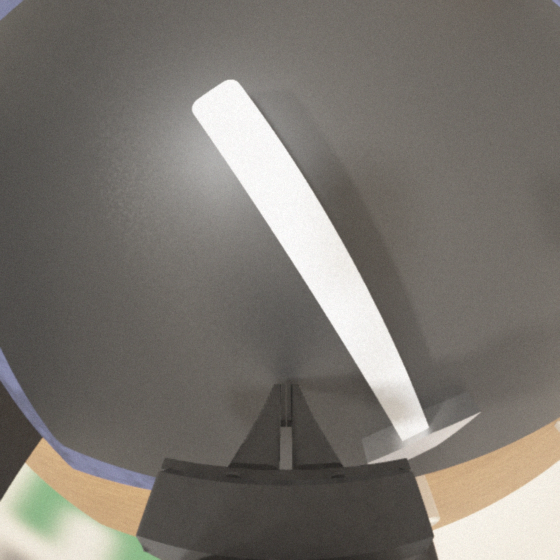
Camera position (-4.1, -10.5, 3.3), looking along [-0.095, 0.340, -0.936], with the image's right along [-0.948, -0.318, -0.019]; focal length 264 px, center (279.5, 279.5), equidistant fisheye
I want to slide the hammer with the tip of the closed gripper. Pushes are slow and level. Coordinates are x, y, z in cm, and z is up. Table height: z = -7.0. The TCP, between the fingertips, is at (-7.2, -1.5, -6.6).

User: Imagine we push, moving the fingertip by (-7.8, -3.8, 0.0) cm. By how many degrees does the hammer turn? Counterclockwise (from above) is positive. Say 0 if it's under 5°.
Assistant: -45
